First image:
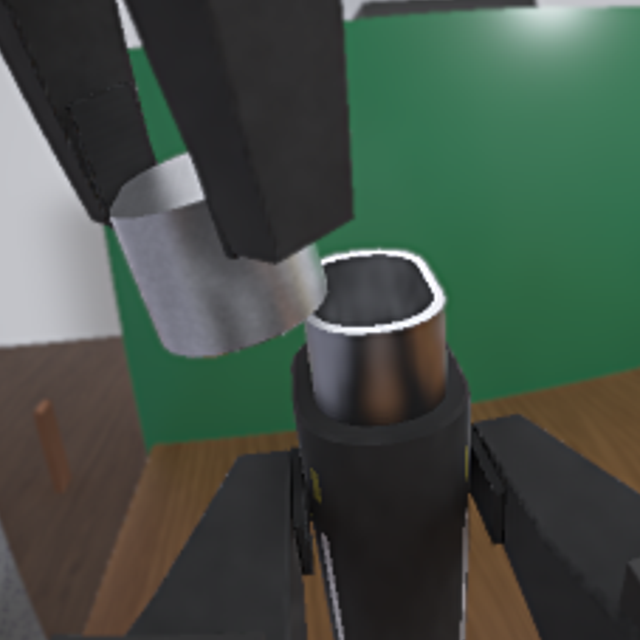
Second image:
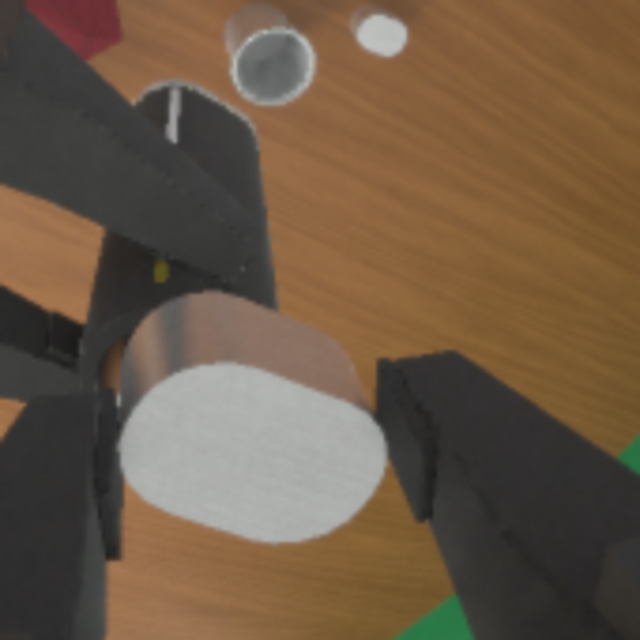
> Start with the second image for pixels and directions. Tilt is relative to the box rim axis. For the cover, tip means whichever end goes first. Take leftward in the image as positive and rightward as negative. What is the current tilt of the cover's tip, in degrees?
5°
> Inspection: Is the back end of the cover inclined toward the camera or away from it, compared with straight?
The back end is inclined 9° toward the camera.
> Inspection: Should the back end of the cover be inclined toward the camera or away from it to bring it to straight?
The back end should be inclined 9° away from the camera.
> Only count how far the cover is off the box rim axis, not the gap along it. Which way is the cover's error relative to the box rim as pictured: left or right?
Right
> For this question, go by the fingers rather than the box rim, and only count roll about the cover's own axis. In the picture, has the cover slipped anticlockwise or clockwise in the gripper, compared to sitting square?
clockwise
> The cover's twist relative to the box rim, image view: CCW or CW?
CCW
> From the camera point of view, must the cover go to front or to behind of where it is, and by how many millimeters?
To behind, 14 mm
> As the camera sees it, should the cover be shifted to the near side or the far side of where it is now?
the far side
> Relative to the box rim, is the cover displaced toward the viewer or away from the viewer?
Toward the viewer
